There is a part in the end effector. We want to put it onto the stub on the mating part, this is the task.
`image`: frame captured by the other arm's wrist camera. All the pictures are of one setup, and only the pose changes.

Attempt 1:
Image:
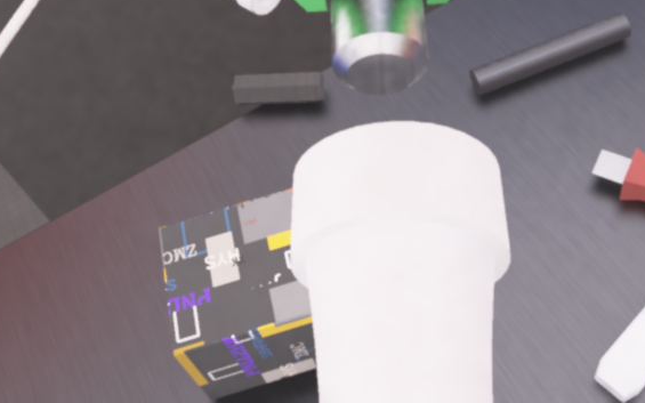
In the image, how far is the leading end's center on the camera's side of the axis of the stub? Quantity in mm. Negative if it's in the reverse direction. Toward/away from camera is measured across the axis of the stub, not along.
+2

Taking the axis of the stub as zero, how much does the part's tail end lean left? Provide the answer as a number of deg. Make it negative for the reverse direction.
+1

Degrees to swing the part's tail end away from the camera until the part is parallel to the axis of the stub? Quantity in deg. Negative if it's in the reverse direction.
0
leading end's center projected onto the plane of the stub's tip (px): (388, 65)

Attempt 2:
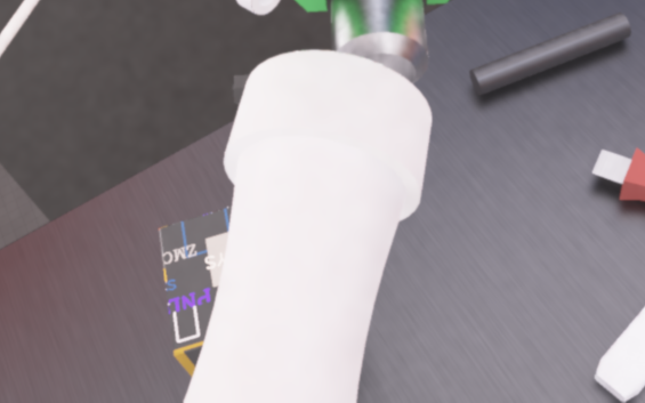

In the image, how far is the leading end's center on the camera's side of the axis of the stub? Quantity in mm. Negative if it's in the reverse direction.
0

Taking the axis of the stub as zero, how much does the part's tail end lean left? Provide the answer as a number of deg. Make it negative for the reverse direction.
+12

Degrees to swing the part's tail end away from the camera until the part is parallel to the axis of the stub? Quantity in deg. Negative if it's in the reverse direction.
-2
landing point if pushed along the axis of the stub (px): (337, 75)

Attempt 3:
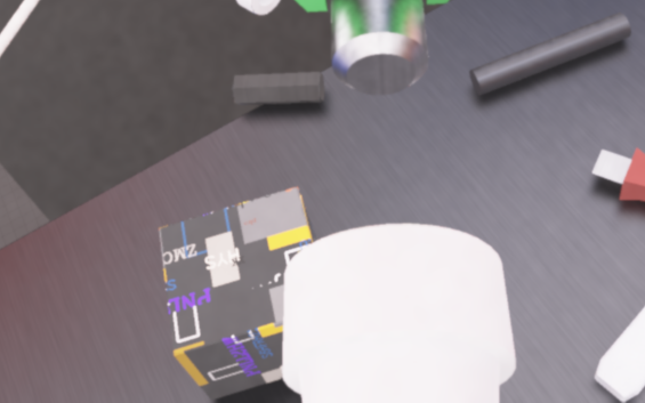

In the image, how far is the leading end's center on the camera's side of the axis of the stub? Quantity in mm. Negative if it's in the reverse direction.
0

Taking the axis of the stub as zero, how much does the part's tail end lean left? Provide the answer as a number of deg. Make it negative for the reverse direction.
0

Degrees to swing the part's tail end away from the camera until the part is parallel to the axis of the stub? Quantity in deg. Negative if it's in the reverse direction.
0
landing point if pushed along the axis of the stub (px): (381, 75)

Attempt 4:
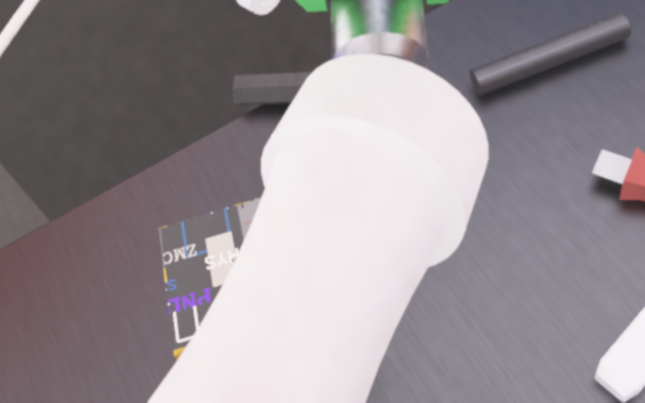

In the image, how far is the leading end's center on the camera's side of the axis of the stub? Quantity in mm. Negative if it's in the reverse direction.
+3

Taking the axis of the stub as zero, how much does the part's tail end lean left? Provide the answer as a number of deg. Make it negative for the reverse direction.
+21

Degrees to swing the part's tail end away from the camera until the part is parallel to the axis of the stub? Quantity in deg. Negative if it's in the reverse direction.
+14
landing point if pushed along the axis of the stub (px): (385, 59)

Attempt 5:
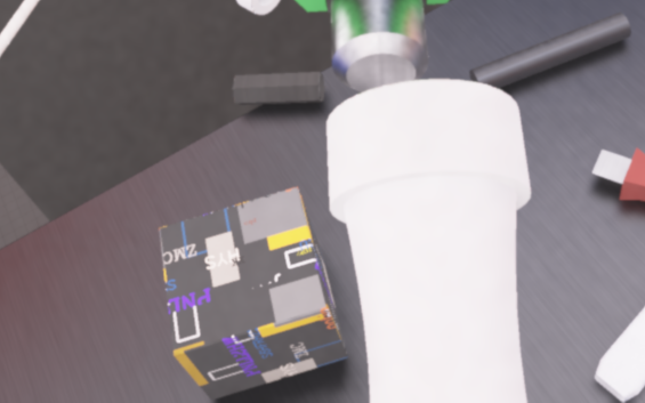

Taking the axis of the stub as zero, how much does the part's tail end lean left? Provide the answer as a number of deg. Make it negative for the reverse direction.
0

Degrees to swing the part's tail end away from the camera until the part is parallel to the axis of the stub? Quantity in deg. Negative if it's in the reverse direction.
-12
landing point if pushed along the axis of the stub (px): (417, 72)

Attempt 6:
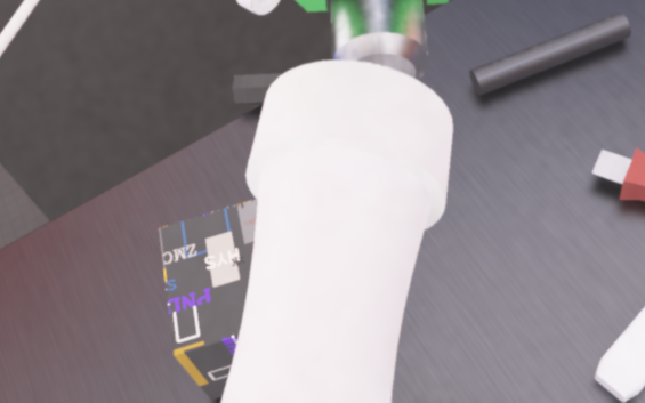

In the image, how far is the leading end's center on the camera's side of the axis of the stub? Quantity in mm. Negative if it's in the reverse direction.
0

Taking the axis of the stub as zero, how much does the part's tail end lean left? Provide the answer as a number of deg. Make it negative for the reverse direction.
+10

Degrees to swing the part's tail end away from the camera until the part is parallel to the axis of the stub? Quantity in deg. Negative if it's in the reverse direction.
0
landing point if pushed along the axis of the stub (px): (356, 77)
